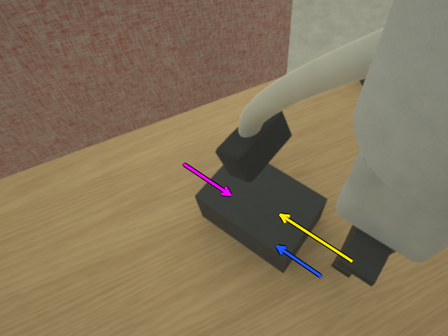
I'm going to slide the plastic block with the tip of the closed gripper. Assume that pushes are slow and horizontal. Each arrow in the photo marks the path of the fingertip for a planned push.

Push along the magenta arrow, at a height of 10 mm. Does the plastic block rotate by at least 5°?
No.
